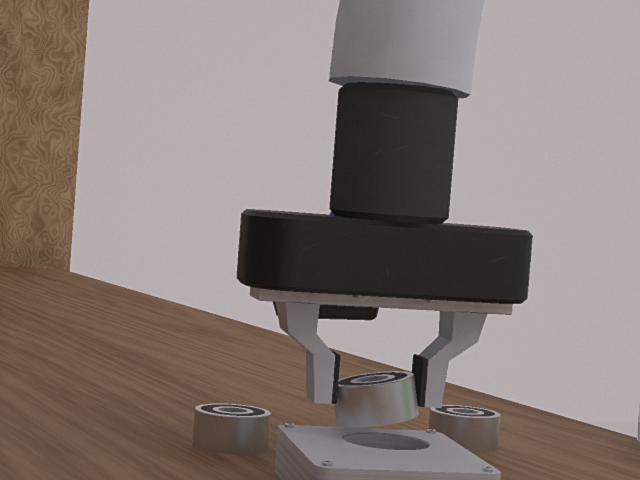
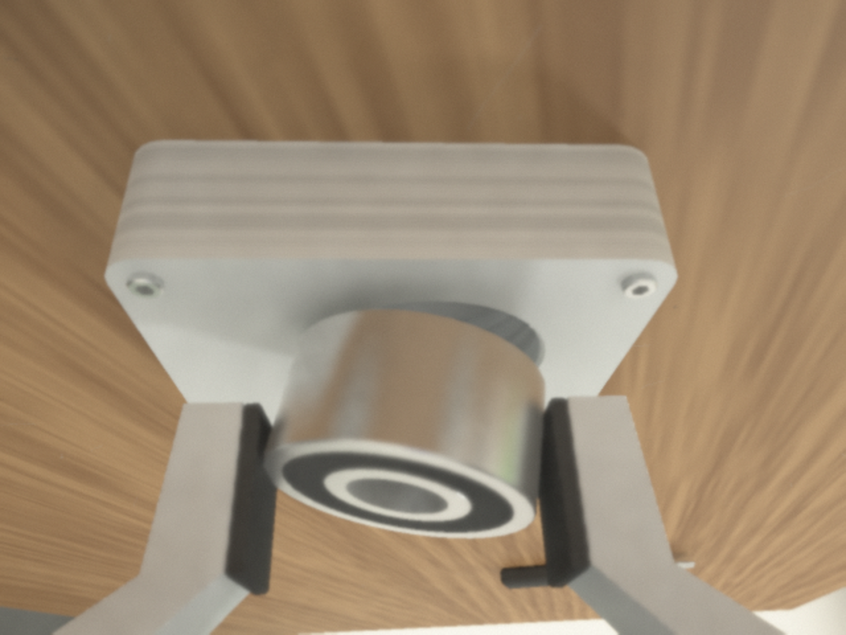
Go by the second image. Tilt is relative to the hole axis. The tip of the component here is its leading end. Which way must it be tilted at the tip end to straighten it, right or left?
left
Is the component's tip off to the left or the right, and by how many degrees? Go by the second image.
The right, 11°
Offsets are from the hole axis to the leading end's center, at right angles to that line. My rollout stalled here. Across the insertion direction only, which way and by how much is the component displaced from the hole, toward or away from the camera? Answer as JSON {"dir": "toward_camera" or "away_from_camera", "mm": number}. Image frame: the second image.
{"dir": "toward_camera", "mm": 10.9}
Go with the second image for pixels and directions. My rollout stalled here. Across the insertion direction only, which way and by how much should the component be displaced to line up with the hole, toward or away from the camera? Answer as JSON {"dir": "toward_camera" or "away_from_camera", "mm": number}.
{"dir": "away_from_camera", "mm": 10.9}
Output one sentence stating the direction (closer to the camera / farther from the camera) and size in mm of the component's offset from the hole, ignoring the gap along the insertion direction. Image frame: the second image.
The component is 10.9 mm closer to the camera.
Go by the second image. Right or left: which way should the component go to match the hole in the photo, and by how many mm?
Right, 1.5 mm
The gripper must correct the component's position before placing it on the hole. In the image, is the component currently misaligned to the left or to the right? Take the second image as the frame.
To the left
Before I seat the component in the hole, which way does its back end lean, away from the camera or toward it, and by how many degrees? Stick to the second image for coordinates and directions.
Toward the camera, by 2 degrees.
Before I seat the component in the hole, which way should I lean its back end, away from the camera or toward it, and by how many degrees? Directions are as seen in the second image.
Away from the camera, by 2 degrees.
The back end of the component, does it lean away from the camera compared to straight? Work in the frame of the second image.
No
